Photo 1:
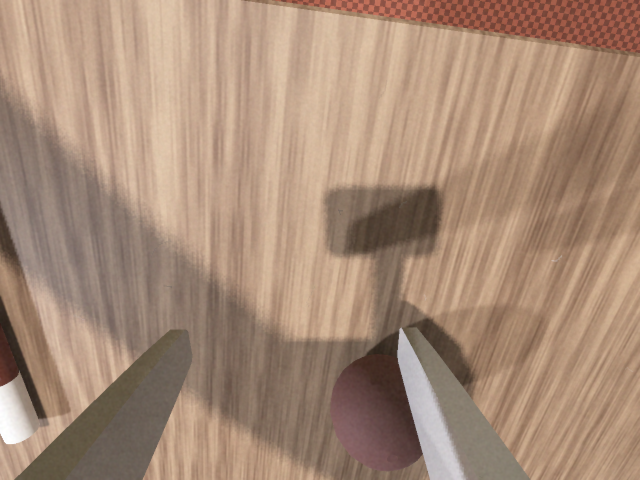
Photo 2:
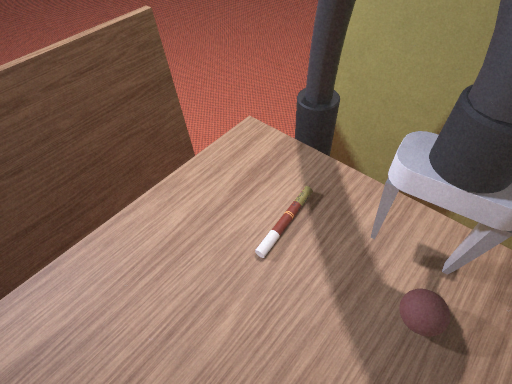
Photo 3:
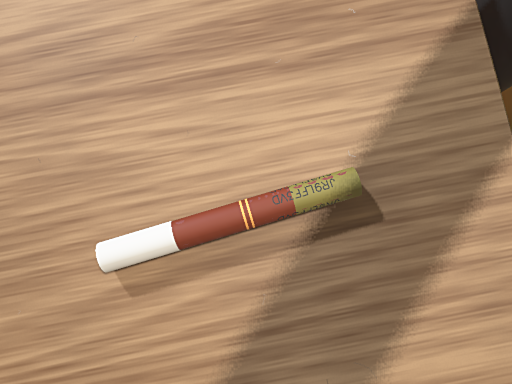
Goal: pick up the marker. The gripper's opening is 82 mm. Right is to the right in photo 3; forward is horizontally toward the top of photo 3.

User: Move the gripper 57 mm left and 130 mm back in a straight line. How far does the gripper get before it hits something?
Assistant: About 87 mm
